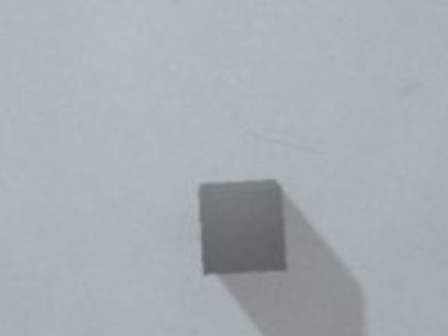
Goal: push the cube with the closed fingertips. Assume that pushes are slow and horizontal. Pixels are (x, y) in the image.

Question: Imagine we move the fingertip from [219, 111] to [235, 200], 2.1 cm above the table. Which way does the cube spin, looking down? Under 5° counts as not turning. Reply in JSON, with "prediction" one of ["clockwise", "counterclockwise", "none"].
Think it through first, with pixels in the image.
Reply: In the image, it goes mostly down.
The center of mass is at [240, 224].
The push's line passes through the center of mass.
Pushing down, through the center of mass, slides it with almost no turn.
Answer: {"prediction": "none"}
